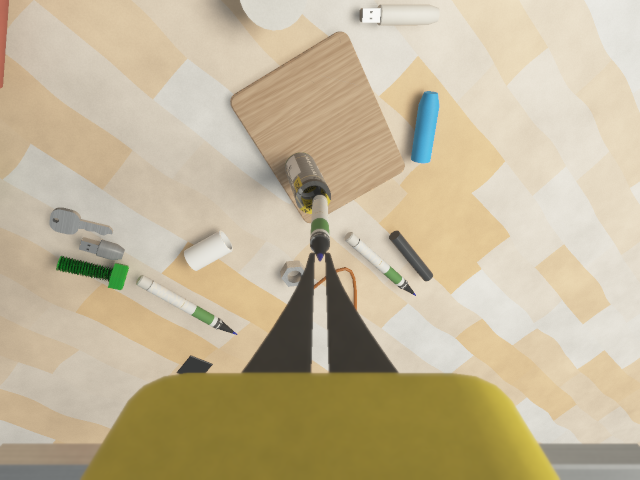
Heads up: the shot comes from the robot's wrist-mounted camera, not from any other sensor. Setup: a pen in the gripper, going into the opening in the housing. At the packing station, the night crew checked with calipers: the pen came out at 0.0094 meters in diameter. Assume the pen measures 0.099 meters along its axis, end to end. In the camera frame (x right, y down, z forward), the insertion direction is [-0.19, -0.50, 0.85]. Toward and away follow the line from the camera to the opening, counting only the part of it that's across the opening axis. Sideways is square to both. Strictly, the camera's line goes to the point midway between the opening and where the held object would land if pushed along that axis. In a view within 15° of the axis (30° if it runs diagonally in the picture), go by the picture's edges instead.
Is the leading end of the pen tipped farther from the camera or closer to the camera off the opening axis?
farther

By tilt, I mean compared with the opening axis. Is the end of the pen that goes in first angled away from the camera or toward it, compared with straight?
away

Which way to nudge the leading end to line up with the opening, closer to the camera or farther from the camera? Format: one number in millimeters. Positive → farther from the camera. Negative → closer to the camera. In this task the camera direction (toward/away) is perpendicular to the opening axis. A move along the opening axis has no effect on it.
-2.5
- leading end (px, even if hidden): (319, 201)
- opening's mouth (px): (313, 197)
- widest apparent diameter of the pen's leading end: 12 px
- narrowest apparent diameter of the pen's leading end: 11 px
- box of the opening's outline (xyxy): [301, 186, 325, 209]
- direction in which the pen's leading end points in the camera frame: [0.00, -0.33, 0.94]
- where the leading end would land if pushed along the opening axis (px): (318, 199)
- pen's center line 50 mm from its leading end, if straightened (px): (338, 241)
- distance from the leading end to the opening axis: 3.7 mm
